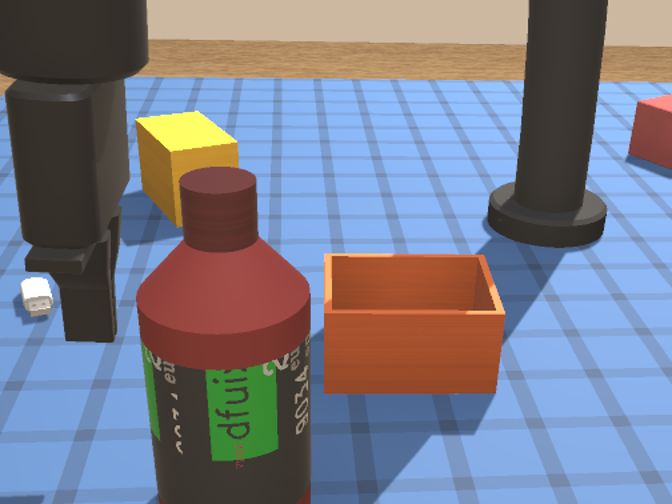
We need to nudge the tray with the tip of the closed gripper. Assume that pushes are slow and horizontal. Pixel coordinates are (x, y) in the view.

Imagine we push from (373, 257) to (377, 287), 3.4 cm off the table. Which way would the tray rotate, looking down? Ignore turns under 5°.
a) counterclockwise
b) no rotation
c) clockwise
a
